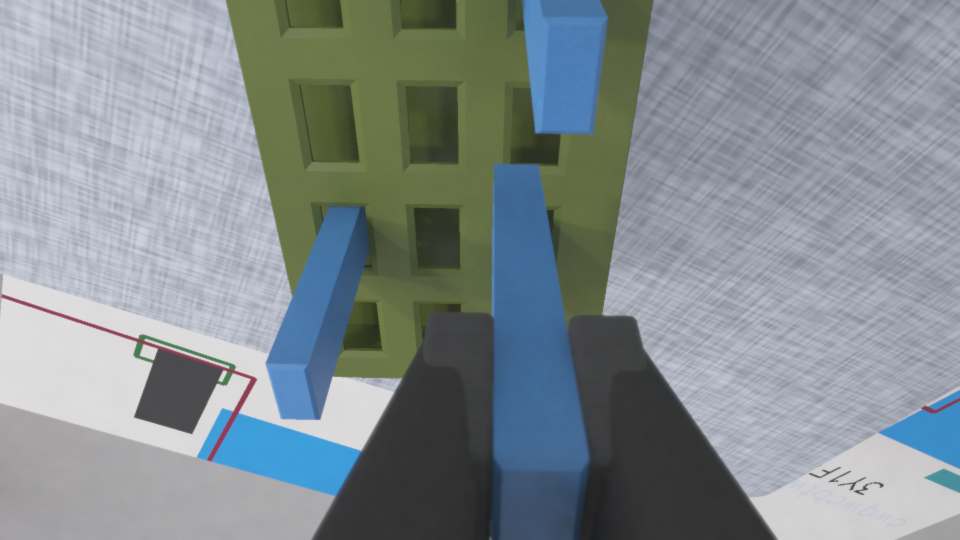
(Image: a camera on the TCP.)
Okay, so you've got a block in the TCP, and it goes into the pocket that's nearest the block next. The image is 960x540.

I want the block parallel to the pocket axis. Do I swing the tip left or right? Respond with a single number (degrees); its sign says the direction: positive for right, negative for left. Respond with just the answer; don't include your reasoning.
1
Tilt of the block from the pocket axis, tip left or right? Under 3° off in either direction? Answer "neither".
neither
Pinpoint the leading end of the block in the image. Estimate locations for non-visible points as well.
(514, 202)
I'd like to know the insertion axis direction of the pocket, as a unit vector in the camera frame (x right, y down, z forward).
[0.03, -0.60, 0.80]
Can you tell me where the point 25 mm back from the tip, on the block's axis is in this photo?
(519, 265)
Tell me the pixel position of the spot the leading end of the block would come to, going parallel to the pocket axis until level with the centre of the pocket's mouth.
(512, 131)
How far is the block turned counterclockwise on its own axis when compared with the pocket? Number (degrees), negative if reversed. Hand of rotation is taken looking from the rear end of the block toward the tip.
0
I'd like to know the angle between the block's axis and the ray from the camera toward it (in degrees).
24
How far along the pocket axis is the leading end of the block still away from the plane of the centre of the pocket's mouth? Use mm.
32 mm
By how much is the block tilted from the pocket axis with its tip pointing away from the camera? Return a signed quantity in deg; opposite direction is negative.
7
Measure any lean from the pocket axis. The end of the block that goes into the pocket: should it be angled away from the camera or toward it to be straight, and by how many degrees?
Toward the camera, 7°
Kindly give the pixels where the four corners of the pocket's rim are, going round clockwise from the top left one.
(513, 89), (565, 90), (558, 168), (510, 167)
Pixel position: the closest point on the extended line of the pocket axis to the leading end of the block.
(544, 201)
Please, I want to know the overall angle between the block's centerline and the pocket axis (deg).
8
